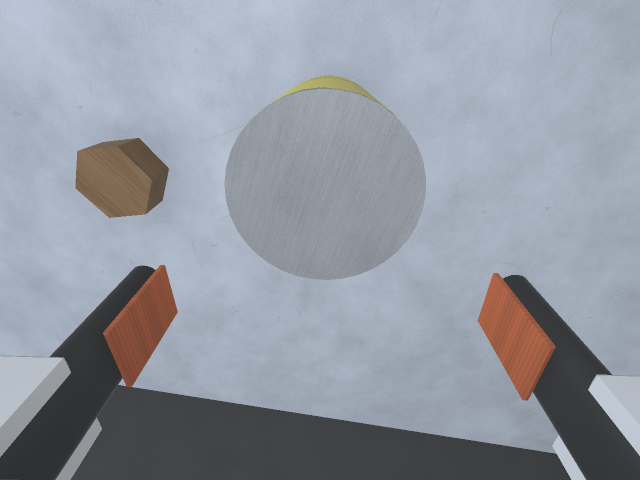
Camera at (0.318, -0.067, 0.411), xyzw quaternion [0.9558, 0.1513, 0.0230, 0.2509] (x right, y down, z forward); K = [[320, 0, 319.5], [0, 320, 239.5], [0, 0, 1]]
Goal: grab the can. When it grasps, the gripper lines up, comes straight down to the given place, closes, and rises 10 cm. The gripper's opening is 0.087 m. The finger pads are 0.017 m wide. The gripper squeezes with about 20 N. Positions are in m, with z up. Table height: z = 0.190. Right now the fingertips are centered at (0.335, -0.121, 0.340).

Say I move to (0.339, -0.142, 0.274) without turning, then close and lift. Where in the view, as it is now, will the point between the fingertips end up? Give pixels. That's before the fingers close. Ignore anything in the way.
(324, 242)

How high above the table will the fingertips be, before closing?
0.084 m

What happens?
It slips out as the fingers close.

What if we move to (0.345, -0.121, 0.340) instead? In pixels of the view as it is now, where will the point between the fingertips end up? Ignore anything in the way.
(359, 302)

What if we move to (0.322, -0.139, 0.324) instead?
(274, 291)
